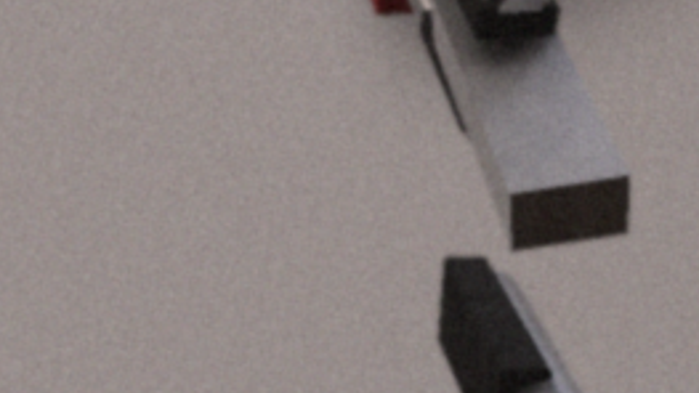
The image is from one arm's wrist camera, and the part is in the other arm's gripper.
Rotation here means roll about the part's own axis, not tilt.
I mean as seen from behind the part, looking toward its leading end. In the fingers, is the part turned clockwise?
yes
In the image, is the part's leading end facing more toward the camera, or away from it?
toward
